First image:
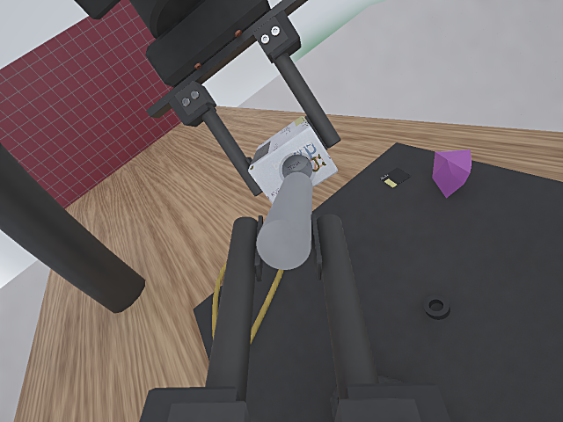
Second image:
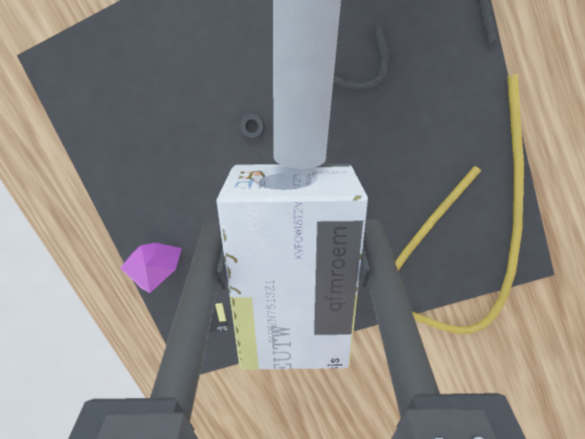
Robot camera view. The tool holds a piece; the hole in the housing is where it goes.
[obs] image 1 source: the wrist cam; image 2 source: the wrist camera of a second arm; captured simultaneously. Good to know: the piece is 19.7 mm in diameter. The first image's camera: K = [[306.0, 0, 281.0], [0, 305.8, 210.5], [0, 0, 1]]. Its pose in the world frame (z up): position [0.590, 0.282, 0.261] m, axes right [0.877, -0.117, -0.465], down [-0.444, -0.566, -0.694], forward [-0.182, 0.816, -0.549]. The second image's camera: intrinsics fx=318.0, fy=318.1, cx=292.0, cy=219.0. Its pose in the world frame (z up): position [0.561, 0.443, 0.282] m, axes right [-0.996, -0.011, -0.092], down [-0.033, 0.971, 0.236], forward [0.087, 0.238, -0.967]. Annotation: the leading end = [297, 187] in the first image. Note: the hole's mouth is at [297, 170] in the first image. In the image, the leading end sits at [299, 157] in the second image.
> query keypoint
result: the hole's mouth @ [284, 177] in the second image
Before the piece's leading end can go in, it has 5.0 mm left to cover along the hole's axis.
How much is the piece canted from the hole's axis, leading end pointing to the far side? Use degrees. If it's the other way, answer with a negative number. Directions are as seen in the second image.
7
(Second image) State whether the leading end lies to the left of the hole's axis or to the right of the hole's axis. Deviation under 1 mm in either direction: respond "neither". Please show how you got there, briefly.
Leading end at [299, 157], hole at [284, 177]
Gap along the axis ≈ 5.0 mm
Pushed straight in, it lands at [299, 169]
Its miss has a component of 14.8 px right
Scale that way ≈ 2.66 px/mm
Offset = 14.8 / 2.66 = 5.6 mm
So: right
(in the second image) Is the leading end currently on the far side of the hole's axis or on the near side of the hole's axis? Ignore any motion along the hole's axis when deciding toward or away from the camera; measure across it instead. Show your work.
The second image: leading end at [299, 157], hole at [284, 177]
The first image: leading end at [297, 187], hole at [297, 170]
Let g be the gap along the axis, d the offset away from the second image's camera, and s the offset to the right in the second image
s ≈ 5.6 mm
In the second image it looks 7.4 mm out along the axis: 0.94 g + 0.35 d - 0.01 s = 7.4
In the first image it looks 10.5 mm out along the axis: 0.25 g + 0.89 d + 0.38 s = 10.5
Solving: g = 4.9 mm, d = 8.0 mm
So: far side
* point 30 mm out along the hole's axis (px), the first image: [299, 184]
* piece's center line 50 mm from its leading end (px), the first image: [291, 211]
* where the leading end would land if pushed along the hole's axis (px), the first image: [296, 184]
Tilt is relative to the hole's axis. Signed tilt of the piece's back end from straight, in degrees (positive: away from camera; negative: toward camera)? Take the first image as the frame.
-5°
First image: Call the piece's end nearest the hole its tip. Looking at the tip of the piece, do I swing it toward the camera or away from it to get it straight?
Toward
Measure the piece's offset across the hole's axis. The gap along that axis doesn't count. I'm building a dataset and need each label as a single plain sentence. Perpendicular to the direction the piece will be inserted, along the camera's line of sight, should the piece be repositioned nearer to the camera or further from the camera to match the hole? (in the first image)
It should be repositioned nearer to the camera.
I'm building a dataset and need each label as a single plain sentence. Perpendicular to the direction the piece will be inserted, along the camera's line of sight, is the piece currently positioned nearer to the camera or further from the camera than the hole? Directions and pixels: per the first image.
It is positioned further from the camera.
